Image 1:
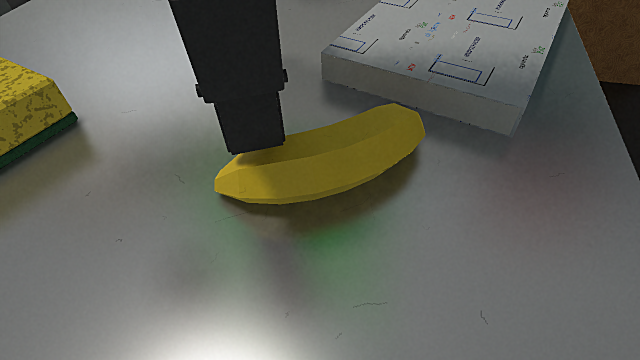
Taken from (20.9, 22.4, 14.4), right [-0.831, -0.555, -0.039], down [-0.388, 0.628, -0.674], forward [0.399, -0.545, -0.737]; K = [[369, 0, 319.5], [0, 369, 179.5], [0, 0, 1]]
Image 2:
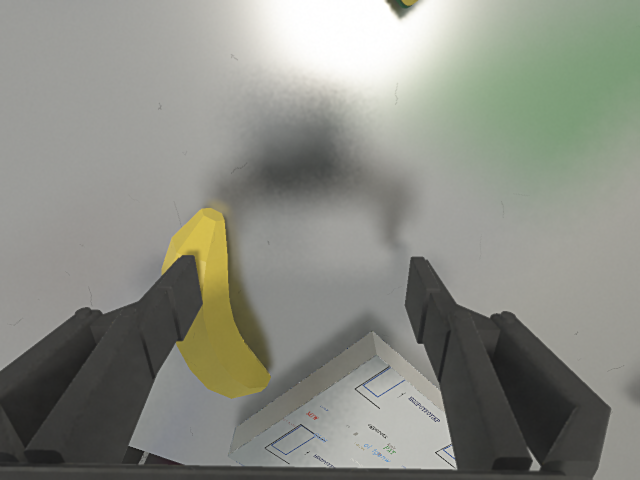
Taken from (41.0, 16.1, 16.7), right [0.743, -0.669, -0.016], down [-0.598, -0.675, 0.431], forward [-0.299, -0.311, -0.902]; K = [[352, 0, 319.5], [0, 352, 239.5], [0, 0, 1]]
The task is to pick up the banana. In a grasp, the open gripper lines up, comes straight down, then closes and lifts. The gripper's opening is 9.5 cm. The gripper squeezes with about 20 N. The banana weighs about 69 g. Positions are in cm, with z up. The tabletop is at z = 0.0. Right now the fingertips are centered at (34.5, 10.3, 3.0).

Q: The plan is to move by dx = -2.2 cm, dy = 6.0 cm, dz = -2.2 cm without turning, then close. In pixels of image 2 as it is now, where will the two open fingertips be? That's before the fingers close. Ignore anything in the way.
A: (88, 202) and (286, 203)

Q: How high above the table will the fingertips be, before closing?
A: 0.9 cm

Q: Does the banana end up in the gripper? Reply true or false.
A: false

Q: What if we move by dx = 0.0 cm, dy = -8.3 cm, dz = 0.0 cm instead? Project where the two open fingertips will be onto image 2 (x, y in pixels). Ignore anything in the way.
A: (320, 379) and (499, 382)

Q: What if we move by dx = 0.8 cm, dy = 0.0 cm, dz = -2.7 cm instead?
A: (225, 244) and (408, 245)
